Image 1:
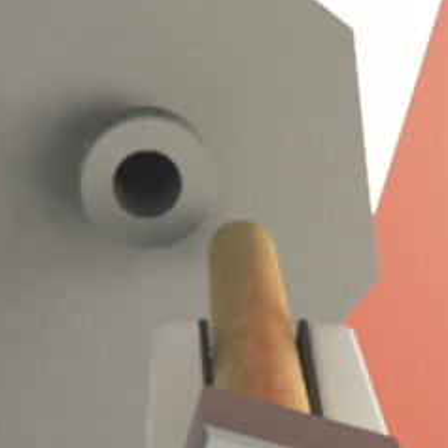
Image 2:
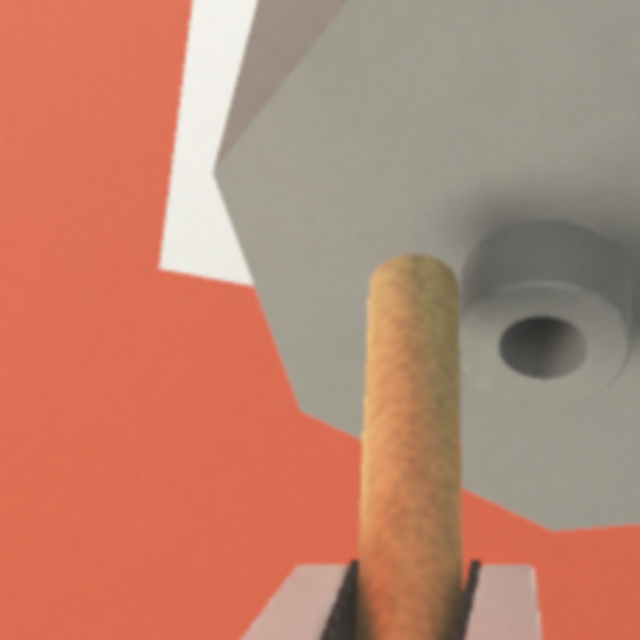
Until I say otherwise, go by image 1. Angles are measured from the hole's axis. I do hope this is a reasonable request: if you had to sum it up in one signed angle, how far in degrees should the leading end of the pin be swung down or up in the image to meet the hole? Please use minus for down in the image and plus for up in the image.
-2°
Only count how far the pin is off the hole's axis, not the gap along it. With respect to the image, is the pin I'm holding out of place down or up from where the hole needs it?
down
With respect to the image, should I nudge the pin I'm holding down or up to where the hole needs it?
up
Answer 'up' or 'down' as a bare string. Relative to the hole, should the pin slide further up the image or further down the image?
up
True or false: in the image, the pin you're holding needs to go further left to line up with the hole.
True
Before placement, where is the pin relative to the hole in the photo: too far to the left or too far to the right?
It's too far to the right.
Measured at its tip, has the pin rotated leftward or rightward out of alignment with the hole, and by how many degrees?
Rightward, 4°
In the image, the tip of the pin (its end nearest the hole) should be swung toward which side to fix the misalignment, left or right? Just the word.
left
